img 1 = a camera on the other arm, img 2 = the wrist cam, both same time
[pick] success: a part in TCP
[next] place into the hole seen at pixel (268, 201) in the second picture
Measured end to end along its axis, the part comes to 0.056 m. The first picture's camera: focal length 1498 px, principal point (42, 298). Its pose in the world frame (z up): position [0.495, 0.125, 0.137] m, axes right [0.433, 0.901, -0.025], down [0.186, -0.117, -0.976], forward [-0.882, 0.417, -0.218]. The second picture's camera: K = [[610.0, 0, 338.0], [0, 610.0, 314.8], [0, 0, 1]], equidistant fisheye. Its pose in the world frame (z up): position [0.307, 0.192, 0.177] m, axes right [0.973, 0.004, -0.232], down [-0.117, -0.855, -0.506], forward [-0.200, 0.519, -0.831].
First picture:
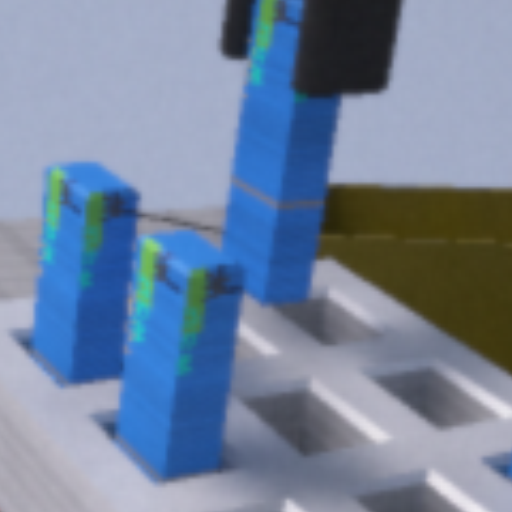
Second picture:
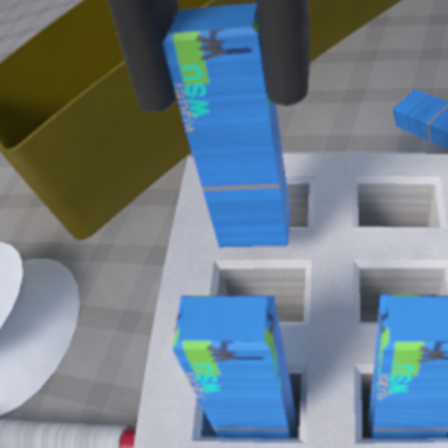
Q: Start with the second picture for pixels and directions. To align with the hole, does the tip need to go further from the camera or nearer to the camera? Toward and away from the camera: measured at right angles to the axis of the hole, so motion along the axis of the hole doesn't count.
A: further
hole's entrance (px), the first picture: (327, 314)
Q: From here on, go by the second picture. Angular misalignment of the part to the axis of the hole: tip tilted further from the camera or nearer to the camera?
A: nearer
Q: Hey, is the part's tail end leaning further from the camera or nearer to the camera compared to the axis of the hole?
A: further
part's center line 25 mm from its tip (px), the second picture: (239, 152)
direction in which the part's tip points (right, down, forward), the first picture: [-0.08, 0.92, 0.38]
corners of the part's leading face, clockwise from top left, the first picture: (224, 278), (259, 274), (300, 302), (263, 306)
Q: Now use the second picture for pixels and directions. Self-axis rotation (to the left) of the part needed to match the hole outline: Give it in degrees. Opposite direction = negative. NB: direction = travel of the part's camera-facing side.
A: 0
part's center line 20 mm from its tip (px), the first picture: (276, 190)
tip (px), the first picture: (261, 290)
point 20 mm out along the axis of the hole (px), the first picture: (343, 219)
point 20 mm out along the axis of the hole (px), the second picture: (259, 143)
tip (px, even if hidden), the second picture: (255, 232)
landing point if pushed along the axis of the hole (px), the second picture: (259, 250)
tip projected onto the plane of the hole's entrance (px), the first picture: (257, 322)
